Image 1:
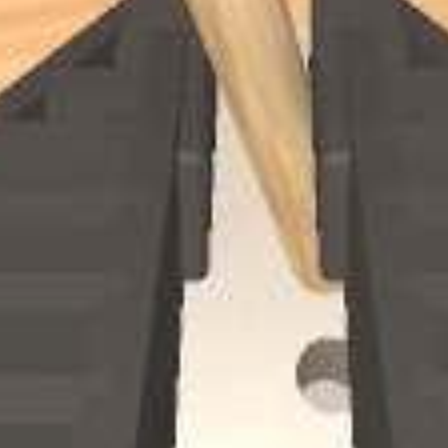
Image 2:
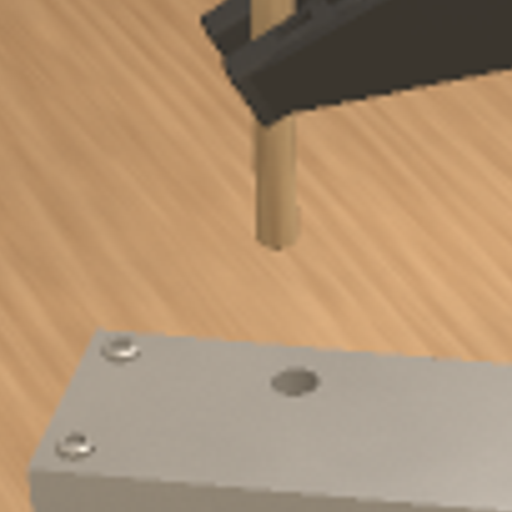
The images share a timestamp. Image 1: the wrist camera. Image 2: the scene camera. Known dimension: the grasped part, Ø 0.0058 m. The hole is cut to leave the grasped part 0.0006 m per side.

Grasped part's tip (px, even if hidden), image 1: [325, 261]
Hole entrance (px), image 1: [331, 374]
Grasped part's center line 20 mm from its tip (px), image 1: [292, 163]
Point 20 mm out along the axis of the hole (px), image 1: [339, 304]
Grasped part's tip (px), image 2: [277, 238]
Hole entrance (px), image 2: [294, 382]
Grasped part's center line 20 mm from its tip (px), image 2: [274, 127]
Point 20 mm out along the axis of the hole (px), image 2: [288, 267]
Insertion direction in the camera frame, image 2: [-0.01, 0.83, 0.56]
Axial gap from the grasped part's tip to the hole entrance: 25.9 mm
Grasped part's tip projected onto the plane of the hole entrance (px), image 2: [286, 389]
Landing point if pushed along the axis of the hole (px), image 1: [317, 357]
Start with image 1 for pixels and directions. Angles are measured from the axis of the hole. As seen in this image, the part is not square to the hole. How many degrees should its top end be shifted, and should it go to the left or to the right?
9 degrees, to the right
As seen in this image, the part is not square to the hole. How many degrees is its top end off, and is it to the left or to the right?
9 degrees, to the left
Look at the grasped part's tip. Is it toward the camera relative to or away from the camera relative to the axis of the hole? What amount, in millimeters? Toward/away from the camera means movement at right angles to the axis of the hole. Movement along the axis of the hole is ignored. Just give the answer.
1.4 mm away
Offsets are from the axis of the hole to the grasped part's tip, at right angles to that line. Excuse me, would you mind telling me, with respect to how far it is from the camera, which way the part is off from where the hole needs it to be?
Too far from the camera
